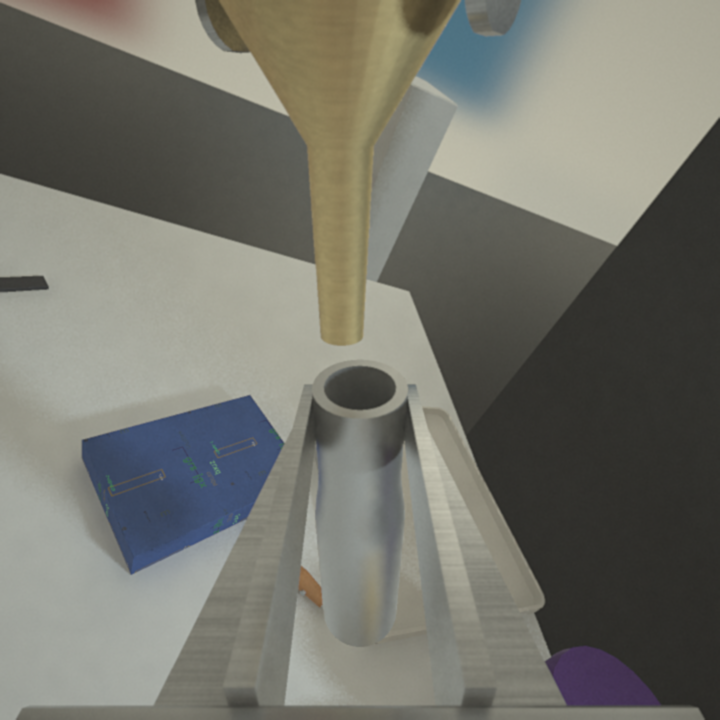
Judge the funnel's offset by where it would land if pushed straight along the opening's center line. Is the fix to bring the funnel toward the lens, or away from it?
Toward the lens, 1.2 mm.
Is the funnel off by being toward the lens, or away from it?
Away from the lens, 1.2 mm.
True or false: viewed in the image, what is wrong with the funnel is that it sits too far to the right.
False
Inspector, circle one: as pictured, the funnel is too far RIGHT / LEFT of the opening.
Left
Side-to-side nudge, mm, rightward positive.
4.9 mm
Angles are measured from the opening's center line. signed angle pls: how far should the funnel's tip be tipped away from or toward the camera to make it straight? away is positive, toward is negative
+4.4°
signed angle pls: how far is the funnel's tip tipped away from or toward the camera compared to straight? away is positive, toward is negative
-4.4°
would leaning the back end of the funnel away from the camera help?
no
